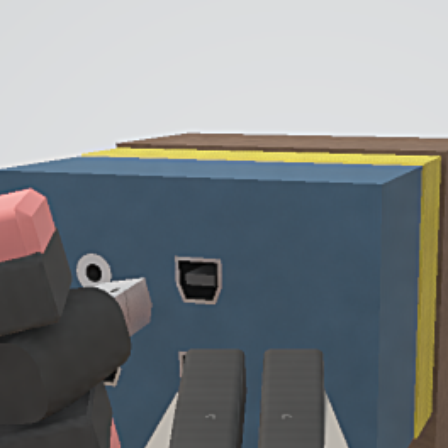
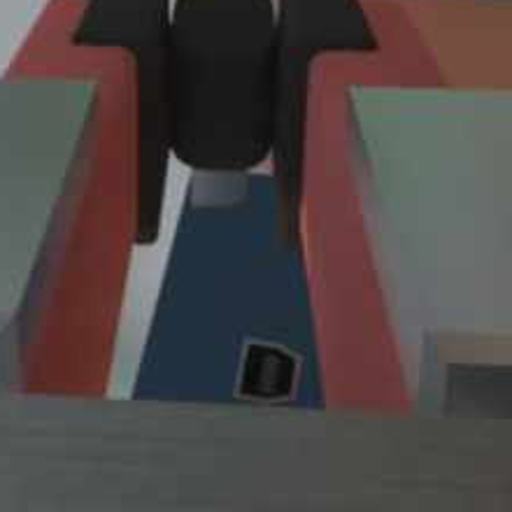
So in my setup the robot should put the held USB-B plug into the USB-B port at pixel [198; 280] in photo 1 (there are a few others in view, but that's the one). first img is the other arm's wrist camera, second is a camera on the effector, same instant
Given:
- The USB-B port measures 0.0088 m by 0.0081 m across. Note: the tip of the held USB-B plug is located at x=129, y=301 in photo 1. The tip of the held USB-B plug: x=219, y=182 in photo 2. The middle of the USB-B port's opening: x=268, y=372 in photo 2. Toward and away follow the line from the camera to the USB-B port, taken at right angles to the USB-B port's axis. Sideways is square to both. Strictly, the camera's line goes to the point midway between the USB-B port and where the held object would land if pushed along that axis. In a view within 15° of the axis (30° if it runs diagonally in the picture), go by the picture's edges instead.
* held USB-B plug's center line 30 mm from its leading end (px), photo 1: x=17, y=376
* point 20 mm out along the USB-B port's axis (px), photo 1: x=152, y=303
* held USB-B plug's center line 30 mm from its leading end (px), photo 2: x=222, y=34
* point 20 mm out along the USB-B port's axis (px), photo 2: x=261, y=311
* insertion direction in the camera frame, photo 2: [0.15, 0.68, 0.72]
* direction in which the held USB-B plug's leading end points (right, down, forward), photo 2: [0.05, 0.66, 0.75]
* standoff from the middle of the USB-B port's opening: 40.9 mm
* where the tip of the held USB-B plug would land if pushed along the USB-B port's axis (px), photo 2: x=241, y=324
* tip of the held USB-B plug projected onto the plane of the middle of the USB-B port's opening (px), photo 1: x=231, y=255
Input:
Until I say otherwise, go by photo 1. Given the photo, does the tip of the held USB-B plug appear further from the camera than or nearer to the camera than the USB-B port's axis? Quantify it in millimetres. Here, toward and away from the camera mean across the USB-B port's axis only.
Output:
nearer, 9.1 mm
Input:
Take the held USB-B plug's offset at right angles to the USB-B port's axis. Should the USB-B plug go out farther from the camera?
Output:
Yes
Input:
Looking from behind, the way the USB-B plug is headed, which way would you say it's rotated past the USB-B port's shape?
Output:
Counterclockwise.
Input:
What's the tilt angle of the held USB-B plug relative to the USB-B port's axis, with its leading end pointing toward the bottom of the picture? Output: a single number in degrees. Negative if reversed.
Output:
-5.2
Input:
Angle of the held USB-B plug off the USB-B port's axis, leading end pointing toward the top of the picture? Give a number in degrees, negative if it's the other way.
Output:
5.2
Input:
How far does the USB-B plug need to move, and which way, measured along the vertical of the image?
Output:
1.9 mm toward the bottom
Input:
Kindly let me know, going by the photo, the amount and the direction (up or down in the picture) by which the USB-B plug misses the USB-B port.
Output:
Up, 1.9 mm
